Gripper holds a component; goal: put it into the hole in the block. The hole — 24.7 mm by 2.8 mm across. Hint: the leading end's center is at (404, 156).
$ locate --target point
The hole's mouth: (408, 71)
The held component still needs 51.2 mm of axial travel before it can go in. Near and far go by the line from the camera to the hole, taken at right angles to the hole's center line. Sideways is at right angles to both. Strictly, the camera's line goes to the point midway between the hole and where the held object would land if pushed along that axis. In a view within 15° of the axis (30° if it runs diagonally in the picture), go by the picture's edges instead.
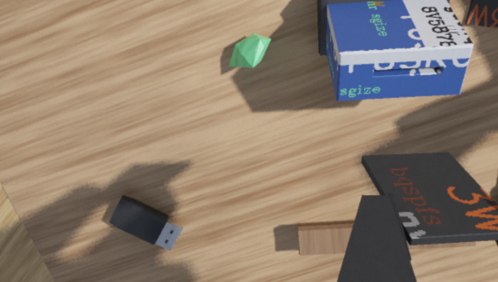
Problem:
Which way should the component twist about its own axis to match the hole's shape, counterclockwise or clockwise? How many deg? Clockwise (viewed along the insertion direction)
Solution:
counterclockwise, 6.0°

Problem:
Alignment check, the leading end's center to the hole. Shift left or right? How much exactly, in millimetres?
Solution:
right, 9.5 mm

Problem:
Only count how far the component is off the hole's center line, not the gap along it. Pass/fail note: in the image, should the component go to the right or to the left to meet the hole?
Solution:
To the right

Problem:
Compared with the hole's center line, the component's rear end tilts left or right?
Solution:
right

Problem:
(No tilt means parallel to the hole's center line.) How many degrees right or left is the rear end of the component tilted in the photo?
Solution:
12.7° right.

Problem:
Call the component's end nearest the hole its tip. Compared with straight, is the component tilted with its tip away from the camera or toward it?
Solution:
It's tilted with its tip away from the camera.

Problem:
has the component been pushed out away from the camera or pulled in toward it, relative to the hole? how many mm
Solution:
pulled in toward the camera, 17.2 mm

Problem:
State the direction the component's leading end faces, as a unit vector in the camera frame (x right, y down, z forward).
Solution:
[-0.10, -0.39, 0.92]

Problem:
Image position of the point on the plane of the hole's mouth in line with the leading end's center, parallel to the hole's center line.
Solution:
(369, 46)
